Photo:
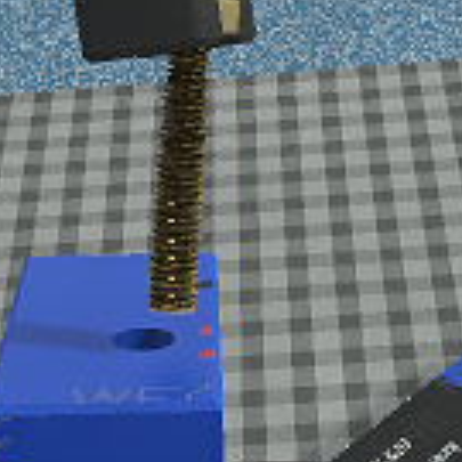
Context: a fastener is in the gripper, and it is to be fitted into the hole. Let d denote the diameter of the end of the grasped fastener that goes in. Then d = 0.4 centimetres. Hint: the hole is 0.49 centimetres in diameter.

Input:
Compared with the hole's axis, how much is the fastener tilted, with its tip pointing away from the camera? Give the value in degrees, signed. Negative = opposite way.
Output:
-11

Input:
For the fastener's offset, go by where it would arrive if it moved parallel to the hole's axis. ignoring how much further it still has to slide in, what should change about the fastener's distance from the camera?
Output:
make it farther

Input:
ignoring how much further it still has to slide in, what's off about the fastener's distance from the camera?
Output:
it's too close

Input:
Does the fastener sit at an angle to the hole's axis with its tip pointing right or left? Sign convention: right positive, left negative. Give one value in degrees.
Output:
-6
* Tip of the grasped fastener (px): (170, 309)
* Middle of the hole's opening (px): (143, 339)
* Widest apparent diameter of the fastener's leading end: 49 px
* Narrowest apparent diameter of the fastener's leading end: 9 px
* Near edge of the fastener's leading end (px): (171, 314)
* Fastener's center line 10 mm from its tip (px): (179, 181)
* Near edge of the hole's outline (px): (143, 351)
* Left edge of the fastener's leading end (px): (145, 307)
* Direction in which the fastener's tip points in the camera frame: [-0.07, 0.99, 0.08]
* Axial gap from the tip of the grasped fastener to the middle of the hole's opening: 3 mm
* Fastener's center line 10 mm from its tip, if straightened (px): (167, 186)
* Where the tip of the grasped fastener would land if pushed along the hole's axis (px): (171, 346)
